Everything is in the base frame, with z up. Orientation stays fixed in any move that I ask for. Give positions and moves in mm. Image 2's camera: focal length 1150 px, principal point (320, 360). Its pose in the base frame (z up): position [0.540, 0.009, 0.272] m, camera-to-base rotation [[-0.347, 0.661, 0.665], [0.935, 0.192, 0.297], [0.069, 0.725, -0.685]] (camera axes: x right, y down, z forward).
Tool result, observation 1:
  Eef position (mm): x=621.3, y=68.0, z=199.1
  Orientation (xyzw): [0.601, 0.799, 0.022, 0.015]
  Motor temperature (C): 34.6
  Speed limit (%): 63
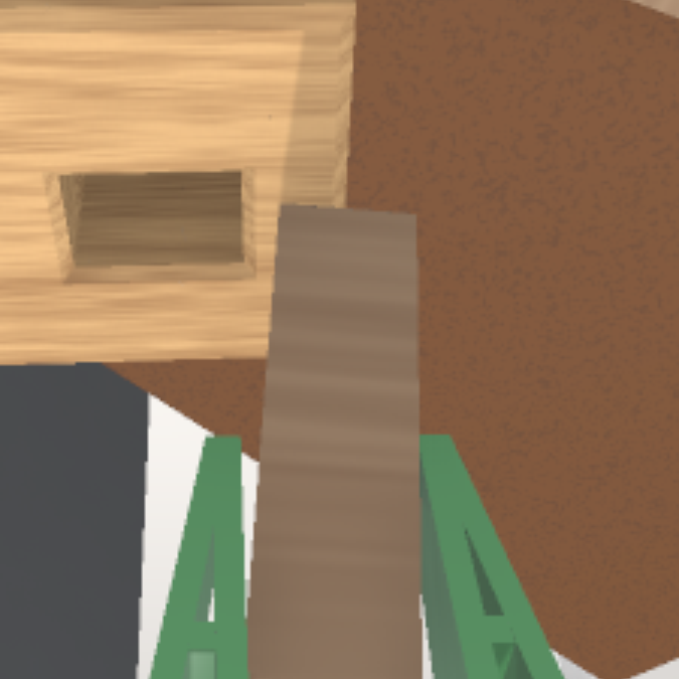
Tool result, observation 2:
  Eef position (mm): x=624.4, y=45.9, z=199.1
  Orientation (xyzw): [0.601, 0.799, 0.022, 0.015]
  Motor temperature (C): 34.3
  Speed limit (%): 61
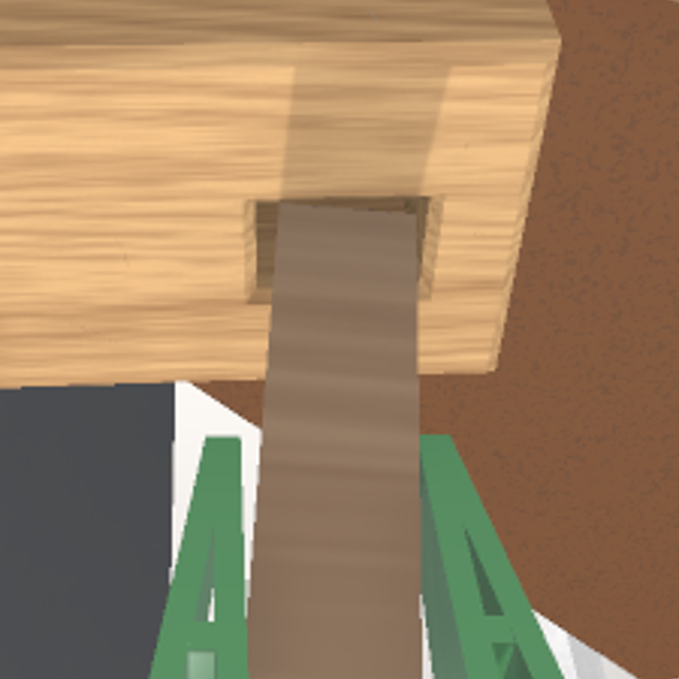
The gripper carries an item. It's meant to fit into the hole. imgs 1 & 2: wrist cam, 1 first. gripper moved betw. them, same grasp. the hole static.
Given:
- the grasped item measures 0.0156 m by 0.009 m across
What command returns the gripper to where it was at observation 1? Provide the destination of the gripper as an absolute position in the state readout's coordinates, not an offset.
x=621.3, y=68.0, z=199.1
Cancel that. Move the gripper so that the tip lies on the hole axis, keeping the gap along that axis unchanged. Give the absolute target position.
x=628.6, y=47.2, z=199.1
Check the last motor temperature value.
34.3 C
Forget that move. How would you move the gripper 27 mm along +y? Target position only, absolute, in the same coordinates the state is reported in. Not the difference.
x=624.4, y=72.9, z=199.1
